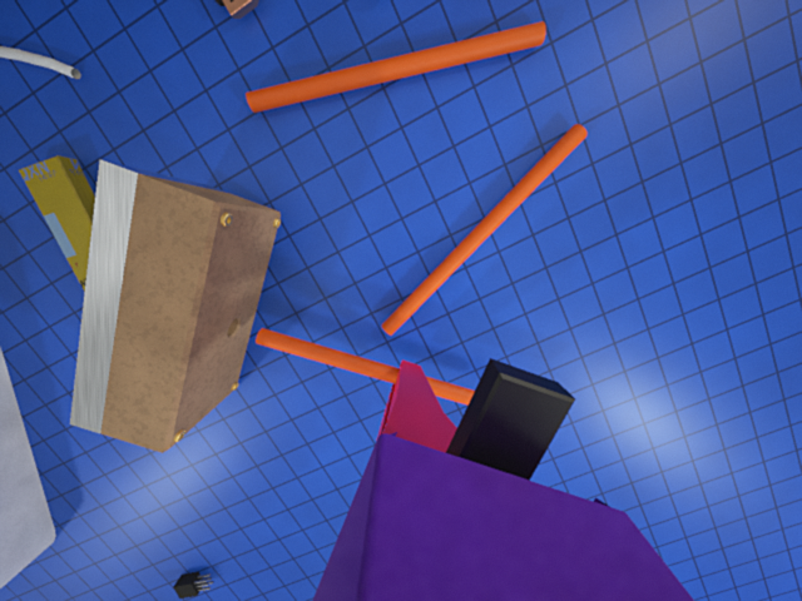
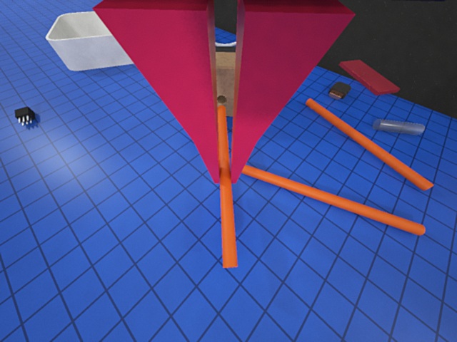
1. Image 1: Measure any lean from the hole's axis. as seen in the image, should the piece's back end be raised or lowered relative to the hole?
it should be lowered.

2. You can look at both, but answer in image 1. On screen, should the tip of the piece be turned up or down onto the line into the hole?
up

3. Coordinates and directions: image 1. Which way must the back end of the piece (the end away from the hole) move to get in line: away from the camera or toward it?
Away from the camera
